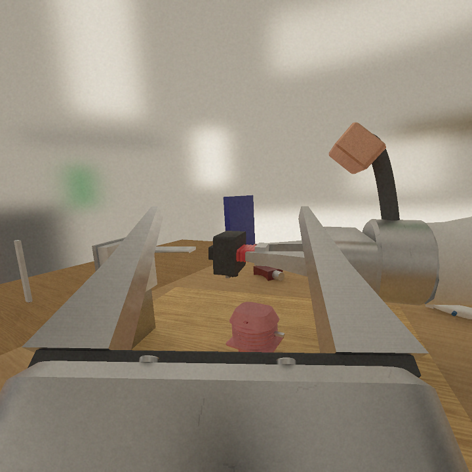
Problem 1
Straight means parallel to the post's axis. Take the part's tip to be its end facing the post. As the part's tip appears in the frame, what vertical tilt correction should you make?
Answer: Tip tilted down

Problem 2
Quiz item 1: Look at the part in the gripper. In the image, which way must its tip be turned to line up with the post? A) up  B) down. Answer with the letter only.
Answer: B
